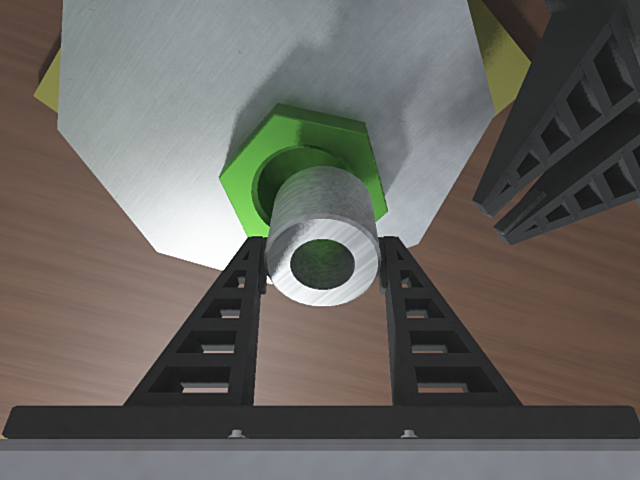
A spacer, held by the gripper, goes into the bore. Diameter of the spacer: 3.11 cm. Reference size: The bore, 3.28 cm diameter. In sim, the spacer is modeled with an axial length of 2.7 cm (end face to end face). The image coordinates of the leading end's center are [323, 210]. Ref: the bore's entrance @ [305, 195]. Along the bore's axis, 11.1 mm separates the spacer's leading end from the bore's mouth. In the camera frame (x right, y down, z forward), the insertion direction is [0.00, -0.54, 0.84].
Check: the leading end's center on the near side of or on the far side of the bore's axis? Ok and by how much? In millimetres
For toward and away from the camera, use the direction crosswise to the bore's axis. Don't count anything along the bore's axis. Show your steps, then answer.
Leading end at [323, 210], bore at [305, 195]
Gap along the axis ≈ 11.1 mm
Pushed straight in, it lands at [323, 193]
Its miss has a component of 2.2 px to the near side
Scale that way ≈ 2.62 px/mm
Offset = 2.2 / 2.62 = 0.8 mm
So: 0.8 mm to the near side
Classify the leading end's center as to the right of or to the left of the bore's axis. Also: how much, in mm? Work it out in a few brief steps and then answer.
Leading end at [323, 210], bore at [305, 195]
Gap along the axis ≈ 11.1 mm
Pushed straight in, it lands at [323, 193]
Its miss has a component of 18.4 px right
Scale that way ≈ 2.98 px/mm
Offset = 18.4 / 2.98 = 6.2 mm
So: 6.2 mm right
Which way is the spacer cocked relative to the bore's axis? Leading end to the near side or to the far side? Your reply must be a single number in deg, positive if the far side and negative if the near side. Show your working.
Leading end at [323, 210]
20 mm back along its center line: [322, 248]
If it were straight, that would be at [323, 247]
The difference has a component of 0.9 px to the far side
At about 2.95 px/mm, that's 0.9 / 2.95 = 0.3 mm
Its rear end leans asin(0.3 / 20) = 1° that way, so its leading end points to the near side
So: -1
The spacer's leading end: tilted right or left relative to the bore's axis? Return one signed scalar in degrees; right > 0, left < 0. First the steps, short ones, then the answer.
Leading end at [323, 210]
20 mm back along its center line: [322, 248]
If it were straight, that would be at [323, 247]
The difference has a component of 0.4 px left
At about 3.61 px/mm, that's 0.4 / 3.61 = 0.1 mm
Its rear end leans asin(0.1 / 20) = 0° that way
So: 0
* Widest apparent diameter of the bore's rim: 97 px
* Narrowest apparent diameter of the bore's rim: 85 px
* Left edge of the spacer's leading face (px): [274, 208]
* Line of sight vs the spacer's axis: 31°
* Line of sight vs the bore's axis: 29°
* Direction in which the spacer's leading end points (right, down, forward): [0.01, -0.55, 0.83]
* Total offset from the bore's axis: 6.2 mm
